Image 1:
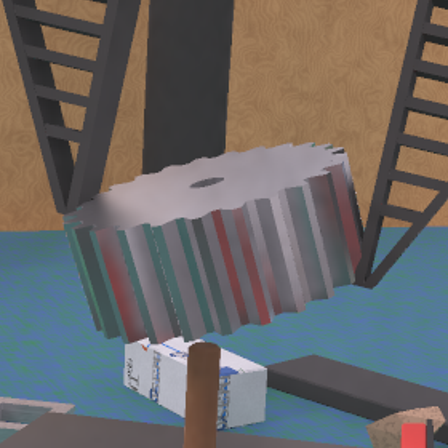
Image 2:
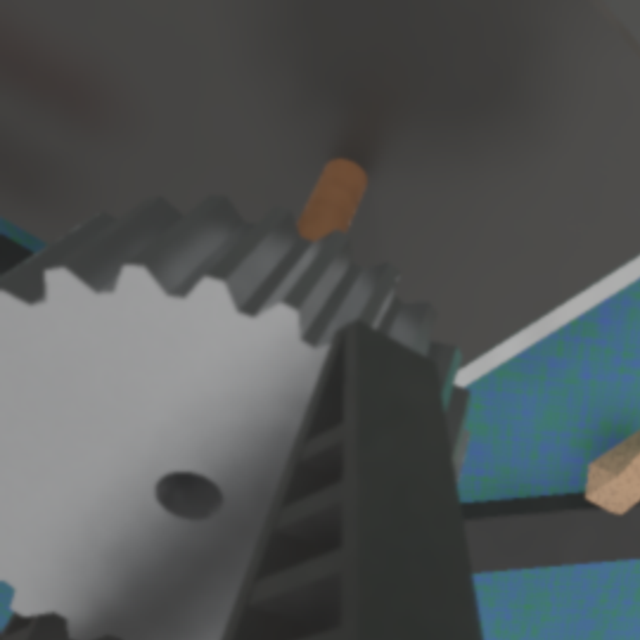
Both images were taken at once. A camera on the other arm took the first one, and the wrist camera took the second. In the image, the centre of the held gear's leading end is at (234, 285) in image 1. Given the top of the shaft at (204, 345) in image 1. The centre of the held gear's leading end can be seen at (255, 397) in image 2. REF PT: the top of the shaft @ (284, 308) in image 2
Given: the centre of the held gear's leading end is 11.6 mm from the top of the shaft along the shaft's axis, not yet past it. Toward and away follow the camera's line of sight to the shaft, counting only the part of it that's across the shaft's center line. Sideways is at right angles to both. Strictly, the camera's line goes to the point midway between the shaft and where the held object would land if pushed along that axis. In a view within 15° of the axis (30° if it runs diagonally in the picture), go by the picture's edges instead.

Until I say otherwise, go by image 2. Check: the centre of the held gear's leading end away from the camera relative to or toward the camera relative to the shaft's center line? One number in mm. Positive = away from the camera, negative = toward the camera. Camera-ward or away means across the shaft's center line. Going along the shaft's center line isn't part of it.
5.1
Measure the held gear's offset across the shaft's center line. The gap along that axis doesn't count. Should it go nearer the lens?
Yes
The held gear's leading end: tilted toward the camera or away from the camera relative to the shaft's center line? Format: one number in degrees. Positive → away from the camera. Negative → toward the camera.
17.2
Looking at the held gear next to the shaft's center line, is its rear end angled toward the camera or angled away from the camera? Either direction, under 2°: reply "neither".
Toward
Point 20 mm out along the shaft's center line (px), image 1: (209, 242)
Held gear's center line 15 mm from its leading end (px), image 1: (214, 212)
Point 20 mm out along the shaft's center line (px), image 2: (231, 423)
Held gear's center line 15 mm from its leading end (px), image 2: (210, 465)
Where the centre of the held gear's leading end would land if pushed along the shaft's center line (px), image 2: (283, 334)
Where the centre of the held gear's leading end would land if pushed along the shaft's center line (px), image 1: (231, 344)
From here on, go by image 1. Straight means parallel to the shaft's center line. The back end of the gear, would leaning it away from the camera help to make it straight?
Yes
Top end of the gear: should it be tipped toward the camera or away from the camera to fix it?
away
